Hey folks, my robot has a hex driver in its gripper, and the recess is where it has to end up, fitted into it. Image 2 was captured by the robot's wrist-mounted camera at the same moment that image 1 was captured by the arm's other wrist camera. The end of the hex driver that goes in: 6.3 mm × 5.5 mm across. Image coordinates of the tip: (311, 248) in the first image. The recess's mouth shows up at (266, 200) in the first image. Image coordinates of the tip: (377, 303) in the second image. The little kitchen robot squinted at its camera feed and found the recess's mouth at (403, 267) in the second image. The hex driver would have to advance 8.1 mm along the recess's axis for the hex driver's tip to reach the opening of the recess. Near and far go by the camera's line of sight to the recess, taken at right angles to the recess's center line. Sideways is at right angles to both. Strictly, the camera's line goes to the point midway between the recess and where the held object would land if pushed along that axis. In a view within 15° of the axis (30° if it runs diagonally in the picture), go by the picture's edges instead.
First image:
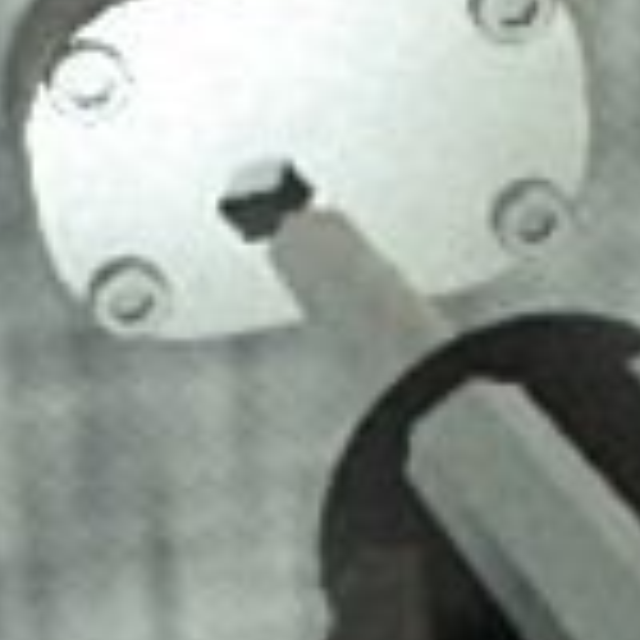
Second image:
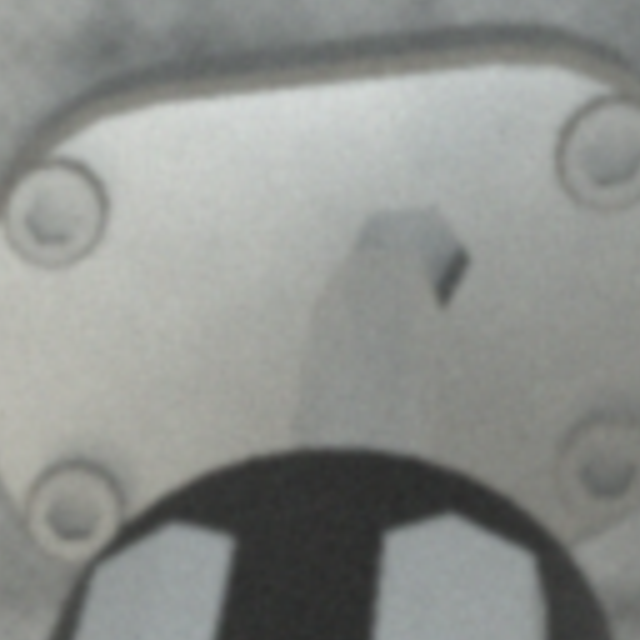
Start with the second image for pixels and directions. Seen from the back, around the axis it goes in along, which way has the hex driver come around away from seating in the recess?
Clockwise
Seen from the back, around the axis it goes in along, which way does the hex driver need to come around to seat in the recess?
Counterclockwise
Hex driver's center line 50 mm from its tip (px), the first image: (577, 575)
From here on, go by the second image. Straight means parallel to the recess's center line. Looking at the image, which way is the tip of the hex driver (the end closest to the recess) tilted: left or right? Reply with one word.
right
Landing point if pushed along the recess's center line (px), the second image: (375, 270)
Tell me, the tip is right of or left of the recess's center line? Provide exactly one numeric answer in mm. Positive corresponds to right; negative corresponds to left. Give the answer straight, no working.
-1.4
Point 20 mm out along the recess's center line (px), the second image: (413, 354)
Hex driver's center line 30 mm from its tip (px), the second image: (343, 557)
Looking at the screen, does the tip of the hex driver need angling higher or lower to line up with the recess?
Lower
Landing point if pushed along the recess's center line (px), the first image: (287, 196)
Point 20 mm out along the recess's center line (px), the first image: (328, 339)
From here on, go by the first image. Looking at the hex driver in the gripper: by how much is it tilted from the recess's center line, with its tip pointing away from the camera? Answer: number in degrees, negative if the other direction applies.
7
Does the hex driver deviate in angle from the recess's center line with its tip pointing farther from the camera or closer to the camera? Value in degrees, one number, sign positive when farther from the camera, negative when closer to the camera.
7
